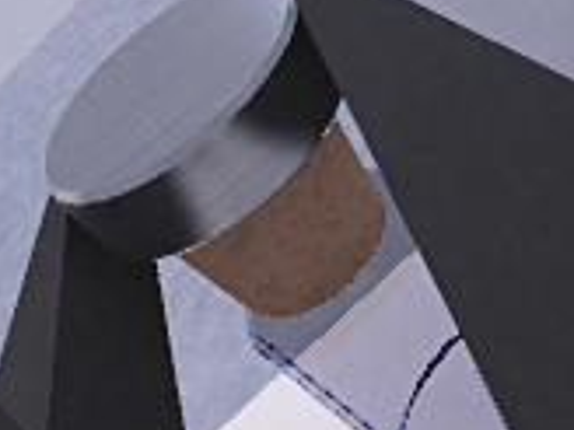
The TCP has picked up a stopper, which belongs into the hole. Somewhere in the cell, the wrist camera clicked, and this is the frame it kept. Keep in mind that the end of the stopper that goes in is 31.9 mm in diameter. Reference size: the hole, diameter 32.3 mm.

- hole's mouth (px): (330, 259)
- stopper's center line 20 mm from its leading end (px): (229, 157)
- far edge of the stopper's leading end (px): (273, 215)
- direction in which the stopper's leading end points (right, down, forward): [0.64, 0.71, 0.30]
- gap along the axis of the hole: 3.7 mm
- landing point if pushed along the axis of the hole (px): (325, 261)
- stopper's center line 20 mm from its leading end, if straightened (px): (215, 166)

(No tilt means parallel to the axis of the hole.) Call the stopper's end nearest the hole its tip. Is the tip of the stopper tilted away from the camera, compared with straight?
Yes

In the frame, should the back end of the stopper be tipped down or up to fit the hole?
down

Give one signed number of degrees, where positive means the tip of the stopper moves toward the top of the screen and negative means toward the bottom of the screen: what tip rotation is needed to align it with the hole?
7

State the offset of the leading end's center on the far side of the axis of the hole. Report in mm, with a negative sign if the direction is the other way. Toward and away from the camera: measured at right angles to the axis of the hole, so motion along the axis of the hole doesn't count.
0.8

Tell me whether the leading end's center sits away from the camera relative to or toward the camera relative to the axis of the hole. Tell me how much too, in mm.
0.8 mm away
